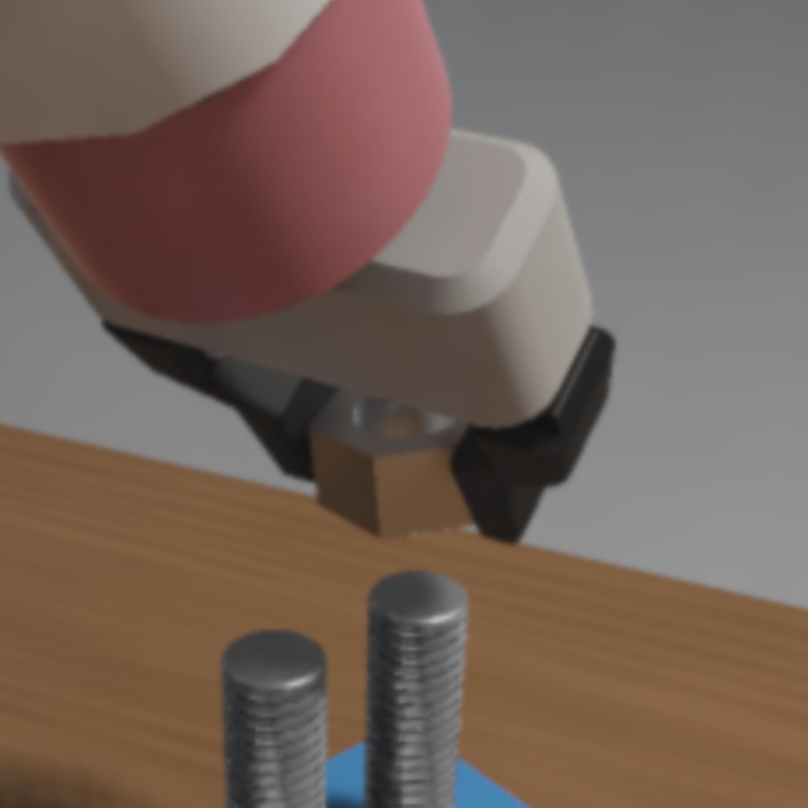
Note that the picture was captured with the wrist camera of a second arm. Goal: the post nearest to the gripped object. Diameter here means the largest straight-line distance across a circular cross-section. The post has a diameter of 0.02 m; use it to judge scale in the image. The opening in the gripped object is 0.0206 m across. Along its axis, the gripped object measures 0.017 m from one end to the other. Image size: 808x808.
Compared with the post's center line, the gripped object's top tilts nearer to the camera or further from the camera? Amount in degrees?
1.1° nearer
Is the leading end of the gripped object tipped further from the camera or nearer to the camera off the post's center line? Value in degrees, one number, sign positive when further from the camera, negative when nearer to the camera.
+1.1
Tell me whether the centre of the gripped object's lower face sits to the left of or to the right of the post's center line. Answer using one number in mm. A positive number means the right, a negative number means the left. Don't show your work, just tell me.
-2.0
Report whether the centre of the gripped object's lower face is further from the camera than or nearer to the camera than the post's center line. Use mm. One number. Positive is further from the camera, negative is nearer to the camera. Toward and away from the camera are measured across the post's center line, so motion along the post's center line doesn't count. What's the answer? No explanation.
+4.7
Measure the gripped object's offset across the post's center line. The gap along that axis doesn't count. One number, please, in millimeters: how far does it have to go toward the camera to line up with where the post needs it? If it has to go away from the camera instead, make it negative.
+4.7 mm
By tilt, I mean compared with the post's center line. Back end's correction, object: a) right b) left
a
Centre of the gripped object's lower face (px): (413, 491)
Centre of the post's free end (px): (418, 594)
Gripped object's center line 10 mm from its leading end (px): (409, 445)
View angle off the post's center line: 58.4°
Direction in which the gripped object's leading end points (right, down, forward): [0.08, 0.82, 0.56]
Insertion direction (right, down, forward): [-0.02, 0.83, 0.55]
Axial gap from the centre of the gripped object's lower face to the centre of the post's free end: 19.9 mm
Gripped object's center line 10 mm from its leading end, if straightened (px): (415, 444)
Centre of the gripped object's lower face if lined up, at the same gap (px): (422, 504)
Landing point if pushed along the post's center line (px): (409, 581)
